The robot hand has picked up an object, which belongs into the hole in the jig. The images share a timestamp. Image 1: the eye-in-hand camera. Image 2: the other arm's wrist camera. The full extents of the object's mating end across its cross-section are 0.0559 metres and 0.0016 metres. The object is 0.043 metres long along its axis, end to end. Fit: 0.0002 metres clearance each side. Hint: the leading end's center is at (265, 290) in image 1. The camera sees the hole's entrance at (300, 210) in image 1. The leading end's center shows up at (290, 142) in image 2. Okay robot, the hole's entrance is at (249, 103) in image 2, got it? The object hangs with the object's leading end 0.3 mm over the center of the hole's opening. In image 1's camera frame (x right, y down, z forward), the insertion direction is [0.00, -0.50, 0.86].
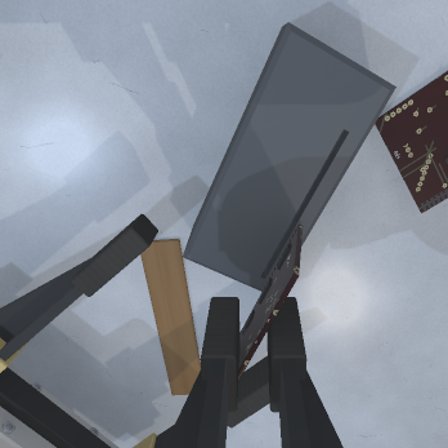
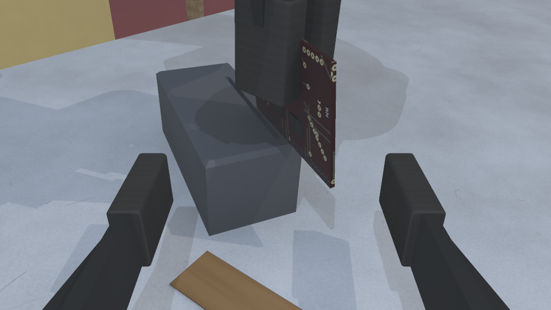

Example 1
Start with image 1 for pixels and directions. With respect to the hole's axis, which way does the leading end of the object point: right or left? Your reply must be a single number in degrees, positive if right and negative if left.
7
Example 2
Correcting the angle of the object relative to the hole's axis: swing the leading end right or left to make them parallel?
Left
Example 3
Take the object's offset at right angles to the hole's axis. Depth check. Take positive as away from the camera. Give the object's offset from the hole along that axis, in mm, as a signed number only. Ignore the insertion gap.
+28
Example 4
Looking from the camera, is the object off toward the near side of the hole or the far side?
Far side
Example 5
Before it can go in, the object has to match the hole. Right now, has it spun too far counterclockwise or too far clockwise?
counterclockwise
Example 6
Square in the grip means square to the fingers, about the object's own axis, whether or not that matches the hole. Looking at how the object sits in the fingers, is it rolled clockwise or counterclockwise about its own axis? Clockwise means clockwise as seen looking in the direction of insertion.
Clockwise
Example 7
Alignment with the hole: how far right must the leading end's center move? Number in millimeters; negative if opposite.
16
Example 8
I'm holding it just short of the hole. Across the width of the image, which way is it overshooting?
To the left.
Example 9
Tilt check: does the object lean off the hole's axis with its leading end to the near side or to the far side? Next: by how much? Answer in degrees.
Far side, 5°
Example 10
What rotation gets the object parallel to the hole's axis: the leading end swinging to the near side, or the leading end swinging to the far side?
Near side
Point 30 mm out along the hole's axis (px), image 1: (311, 247)
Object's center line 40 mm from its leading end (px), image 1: (251, 350)
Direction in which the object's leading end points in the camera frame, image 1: [0.12, -0.45, 0.89]
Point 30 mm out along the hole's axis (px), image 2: (250, 32)
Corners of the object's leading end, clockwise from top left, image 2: (257, 108), (261, 107), (333, 185), (328, 187)
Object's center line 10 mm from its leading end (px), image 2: (289, 118)
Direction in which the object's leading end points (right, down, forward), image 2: [0.07, 0.78, 0.62]
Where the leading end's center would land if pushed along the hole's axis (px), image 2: (290, 142)
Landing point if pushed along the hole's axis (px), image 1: (265, 290)
